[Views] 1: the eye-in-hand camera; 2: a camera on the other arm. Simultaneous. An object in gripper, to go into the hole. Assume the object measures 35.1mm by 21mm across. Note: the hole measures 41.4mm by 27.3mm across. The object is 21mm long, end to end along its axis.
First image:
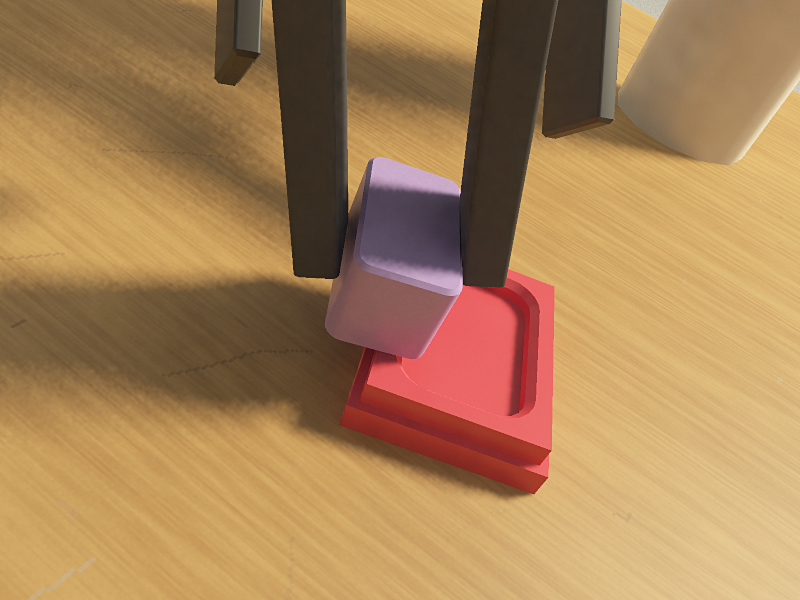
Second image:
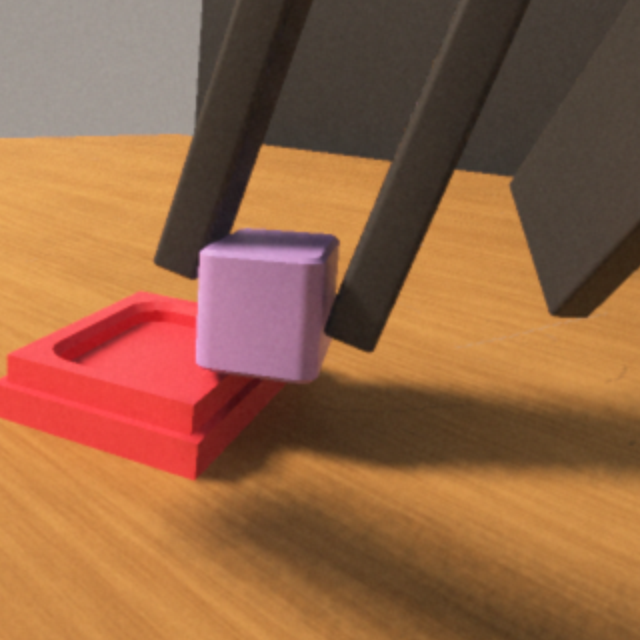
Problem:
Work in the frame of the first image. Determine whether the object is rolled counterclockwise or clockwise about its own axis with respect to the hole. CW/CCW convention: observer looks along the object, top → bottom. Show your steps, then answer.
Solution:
Across its bottom, its midline runs from [336, 277] to [421, 301]
Matched to the hole, that would run from [338, 272] to [420, 306]
So it's rolled about 9° counterclockwise
Answer: counterclockwise
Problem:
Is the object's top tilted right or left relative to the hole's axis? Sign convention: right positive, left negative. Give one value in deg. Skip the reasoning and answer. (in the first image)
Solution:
3
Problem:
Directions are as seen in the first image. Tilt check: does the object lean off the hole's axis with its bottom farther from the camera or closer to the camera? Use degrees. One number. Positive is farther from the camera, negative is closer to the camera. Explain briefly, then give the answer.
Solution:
If it were straight, the object would be seen about 50° from end-on
It's seen about 47° from end-on
Its top leans 50 - 47 = 3° closer to the camera, so its bottom points farther from the camera
Answer: 3
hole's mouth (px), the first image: [474, 328]
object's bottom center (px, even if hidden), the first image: [379, 289]
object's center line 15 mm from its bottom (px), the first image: [403, 240]
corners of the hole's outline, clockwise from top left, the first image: [430, 252], [534, 292], [527, 420], [398, 373]
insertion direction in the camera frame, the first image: [-0.31, 0.69, 0.65]
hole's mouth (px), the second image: [161, 336]
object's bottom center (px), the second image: [269, 351]
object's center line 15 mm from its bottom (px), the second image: [273, 274]
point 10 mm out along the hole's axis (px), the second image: [163, 289]
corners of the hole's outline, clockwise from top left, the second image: [47, 352], [149, 300], [259, 322], [177, 386]
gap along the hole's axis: 1.5 mm
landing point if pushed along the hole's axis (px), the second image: [268, 359]
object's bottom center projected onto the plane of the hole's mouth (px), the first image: [377, 294]
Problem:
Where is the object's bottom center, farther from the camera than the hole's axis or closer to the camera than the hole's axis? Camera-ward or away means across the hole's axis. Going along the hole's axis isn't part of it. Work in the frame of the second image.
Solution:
closer
